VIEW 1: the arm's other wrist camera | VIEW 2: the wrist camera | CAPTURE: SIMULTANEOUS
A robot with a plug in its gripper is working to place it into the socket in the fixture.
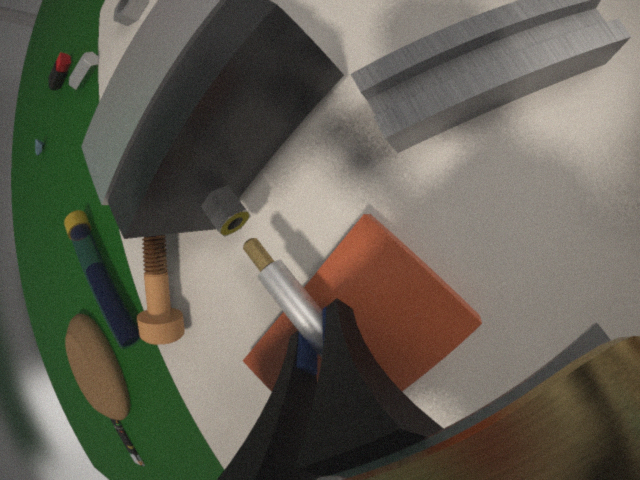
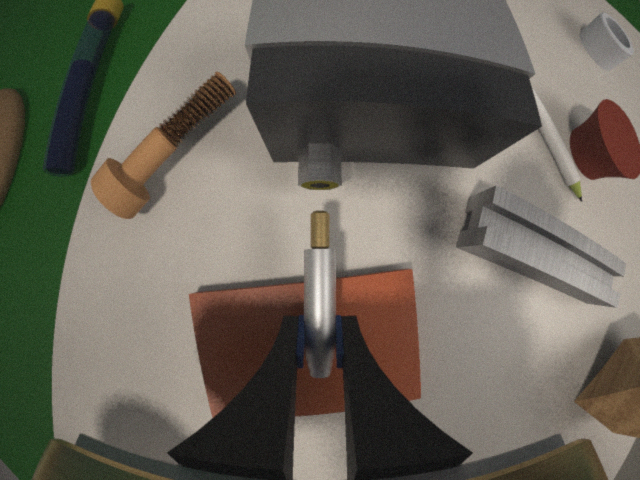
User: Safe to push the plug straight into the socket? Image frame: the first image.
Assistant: Yes. It's lined up and straight, so push it straight in.
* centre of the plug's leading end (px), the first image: (248,241)
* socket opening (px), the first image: (235,223)
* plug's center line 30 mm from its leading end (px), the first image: (309,319)
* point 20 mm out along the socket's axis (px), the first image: (272,272)
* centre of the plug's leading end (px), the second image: (319,211)
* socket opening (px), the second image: (319,185)
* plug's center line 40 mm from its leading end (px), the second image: (320,348)
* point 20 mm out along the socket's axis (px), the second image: (319,253)
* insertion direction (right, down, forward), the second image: [0.00, -1.00, 0.07]
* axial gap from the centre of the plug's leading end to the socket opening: 7.8 mm
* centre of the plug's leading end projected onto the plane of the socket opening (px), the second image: (319,185)
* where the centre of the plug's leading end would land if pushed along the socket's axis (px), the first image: (235,223)
